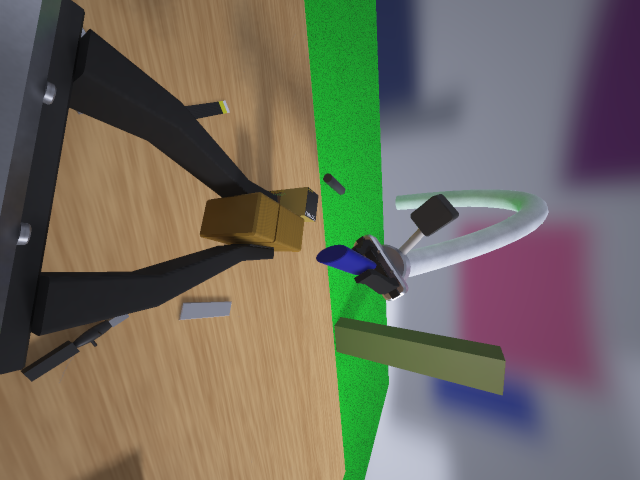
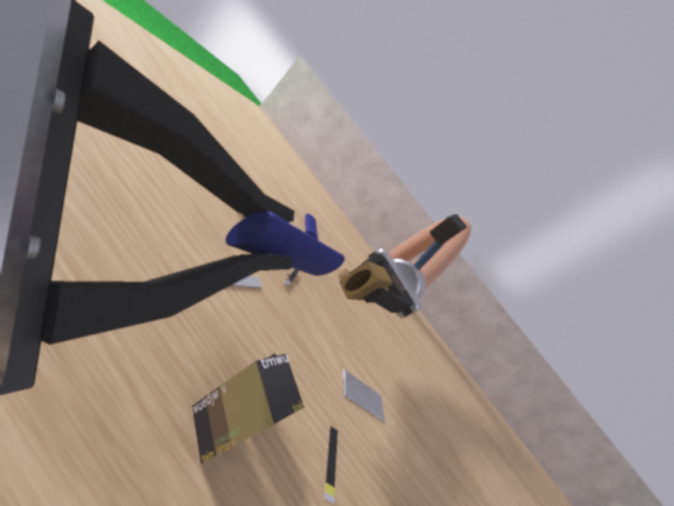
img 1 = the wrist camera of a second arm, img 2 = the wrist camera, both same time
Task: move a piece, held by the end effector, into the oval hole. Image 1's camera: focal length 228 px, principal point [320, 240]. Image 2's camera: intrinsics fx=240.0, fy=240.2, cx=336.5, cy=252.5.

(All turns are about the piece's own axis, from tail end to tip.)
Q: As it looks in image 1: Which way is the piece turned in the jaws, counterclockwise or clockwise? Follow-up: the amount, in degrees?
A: 18.5° clockwise

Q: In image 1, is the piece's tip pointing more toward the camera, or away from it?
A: toward

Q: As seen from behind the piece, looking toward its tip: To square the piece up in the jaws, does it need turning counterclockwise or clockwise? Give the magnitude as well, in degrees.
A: 18.5° clockwise
